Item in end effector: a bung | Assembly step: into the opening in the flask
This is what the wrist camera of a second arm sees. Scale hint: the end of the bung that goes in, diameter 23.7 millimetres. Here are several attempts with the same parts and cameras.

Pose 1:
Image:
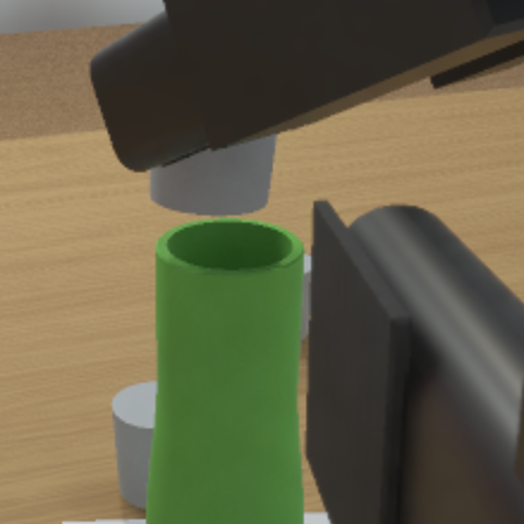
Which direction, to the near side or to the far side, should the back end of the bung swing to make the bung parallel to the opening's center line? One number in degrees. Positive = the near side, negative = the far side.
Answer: 4
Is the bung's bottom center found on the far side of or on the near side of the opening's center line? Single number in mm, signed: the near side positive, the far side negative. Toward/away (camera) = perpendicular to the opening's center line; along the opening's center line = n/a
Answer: 0.4
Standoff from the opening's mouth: 9.6 mm

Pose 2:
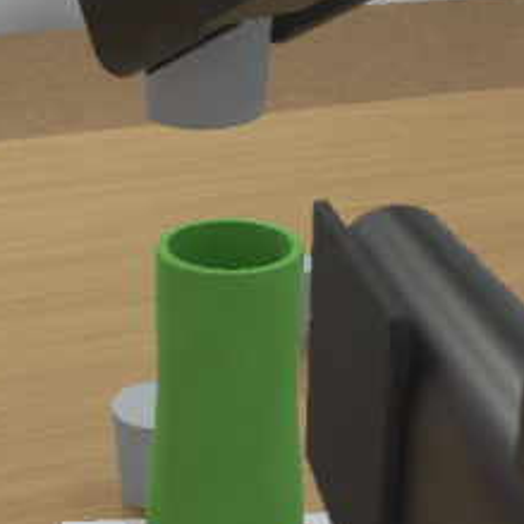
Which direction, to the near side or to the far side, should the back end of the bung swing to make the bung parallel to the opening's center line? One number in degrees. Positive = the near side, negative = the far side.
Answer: -3
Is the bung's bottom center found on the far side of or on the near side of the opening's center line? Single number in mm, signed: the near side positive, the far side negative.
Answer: 0.0
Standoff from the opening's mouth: 26.7 mm

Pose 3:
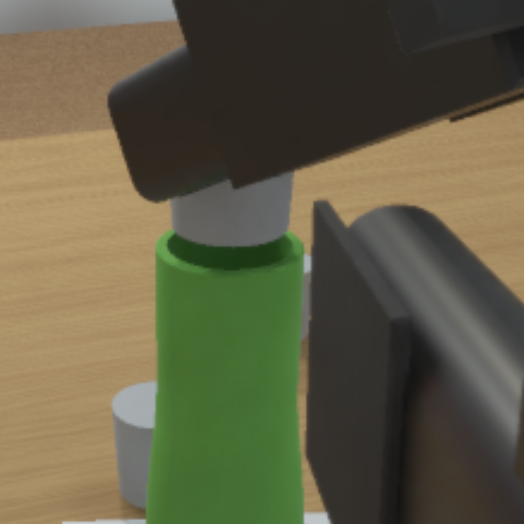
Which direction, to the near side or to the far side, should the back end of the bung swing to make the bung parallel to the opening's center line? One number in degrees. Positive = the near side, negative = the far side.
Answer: 0
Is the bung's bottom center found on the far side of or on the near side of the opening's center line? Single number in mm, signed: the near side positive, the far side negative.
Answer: 0.0
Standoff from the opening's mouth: 4.1 mm

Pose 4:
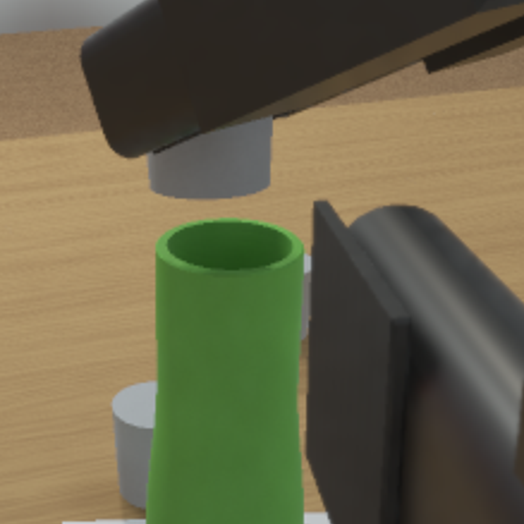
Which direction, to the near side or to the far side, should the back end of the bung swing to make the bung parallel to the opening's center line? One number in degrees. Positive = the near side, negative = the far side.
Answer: 6
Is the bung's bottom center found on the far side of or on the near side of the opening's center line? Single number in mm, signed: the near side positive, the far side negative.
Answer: 2.9
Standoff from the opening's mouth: 13.1 mm

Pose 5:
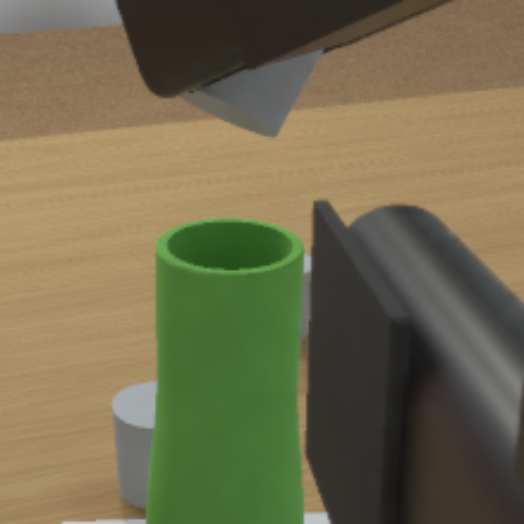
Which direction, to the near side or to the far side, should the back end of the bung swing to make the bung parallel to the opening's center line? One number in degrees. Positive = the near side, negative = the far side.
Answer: 25
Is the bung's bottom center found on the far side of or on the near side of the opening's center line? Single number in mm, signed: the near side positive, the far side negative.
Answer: 1.8
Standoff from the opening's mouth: 27.0 mm

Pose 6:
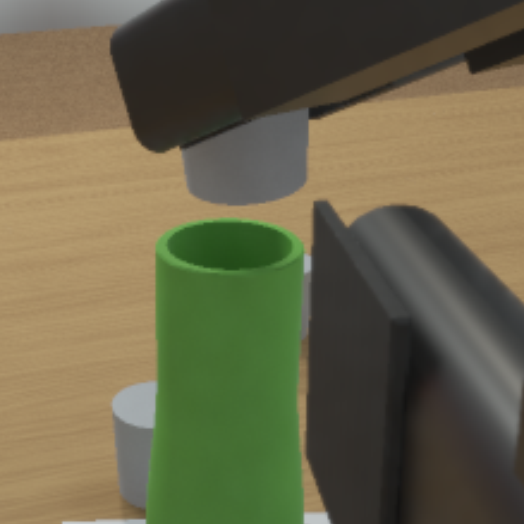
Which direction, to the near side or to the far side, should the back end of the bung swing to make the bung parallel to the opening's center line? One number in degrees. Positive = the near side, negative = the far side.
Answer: -4
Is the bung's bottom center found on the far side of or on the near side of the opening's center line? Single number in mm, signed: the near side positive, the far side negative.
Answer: 2.7
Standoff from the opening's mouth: 14.1 mm

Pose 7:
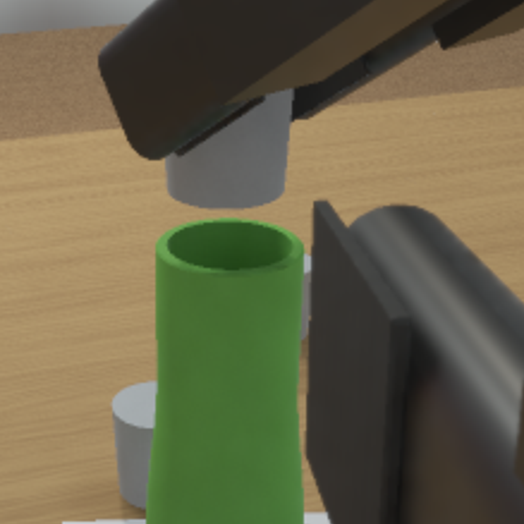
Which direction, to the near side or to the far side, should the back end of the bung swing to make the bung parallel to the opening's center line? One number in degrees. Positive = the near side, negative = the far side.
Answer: -1
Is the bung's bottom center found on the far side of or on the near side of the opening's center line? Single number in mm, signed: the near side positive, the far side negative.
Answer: -1.8
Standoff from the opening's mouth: 10.7 mm

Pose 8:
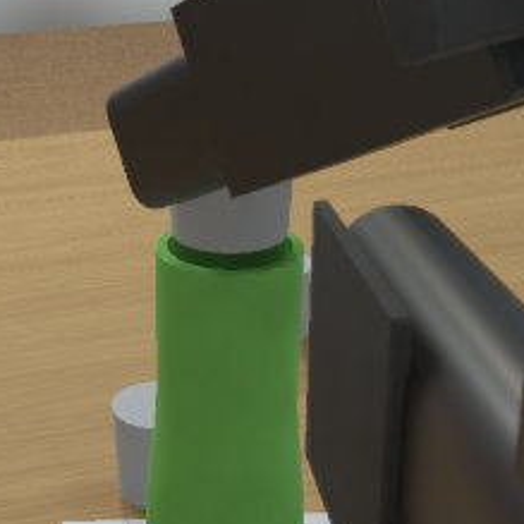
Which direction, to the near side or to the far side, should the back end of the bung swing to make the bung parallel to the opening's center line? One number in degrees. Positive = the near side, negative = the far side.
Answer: 0
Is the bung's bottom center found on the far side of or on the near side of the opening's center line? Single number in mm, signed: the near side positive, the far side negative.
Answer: 0.0
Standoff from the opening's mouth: 2.9 mm
